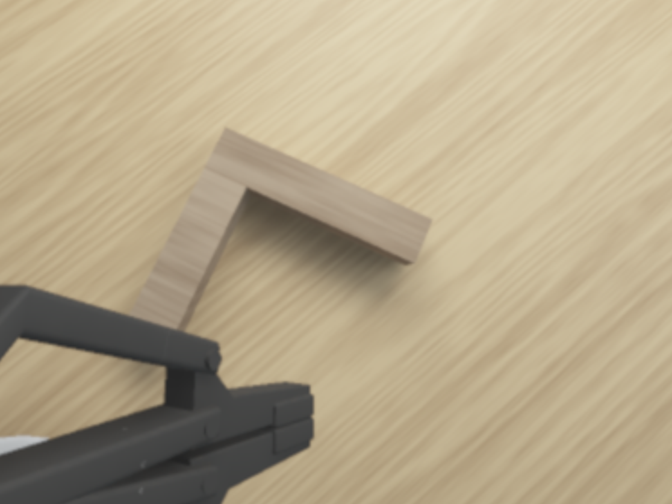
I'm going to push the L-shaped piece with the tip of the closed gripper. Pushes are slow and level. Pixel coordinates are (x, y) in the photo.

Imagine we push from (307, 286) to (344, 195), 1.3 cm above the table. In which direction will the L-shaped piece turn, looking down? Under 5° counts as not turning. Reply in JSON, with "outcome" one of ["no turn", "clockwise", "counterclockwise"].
{"outcome": "counterclockwise"}
